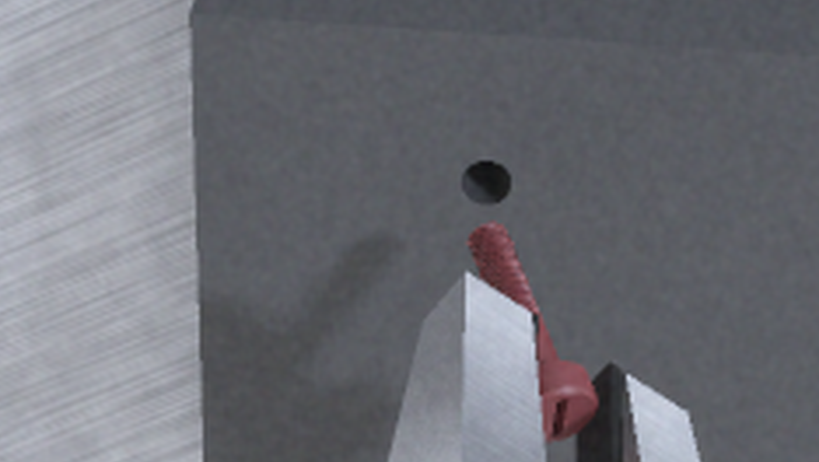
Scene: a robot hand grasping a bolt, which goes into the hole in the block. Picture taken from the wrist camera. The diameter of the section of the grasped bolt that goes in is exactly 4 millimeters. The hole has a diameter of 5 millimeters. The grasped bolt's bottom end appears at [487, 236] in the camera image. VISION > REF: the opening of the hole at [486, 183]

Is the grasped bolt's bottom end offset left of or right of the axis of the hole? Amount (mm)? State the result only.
Right, 0.3 mm
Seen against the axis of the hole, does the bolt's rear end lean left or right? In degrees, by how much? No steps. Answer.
Right, 19°
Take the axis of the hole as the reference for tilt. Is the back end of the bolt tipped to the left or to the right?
right
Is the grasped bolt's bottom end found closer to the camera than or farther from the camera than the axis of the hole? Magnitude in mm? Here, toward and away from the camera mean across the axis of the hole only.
Closer, 0.5 mm
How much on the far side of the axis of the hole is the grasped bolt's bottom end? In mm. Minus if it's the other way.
-0.5
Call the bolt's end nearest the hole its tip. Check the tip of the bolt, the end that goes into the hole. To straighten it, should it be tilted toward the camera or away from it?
Away from it
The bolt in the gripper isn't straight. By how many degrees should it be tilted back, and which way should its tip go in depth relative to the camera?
16°, tip away from the camera
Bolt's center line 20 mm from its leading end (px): [550, 395]
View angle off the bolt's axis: 50°
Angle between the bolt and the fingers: 25°
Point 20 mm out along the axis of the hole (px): [480, 290]
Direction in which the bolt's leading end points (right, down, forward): [-0.31, -0.77, 0.56]
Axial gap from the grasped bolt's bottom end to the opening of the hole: 11.2 mm
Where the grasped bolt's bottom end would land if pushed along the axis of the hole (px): [490, 178]
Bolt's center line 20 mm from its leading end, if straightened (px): [480, 353]
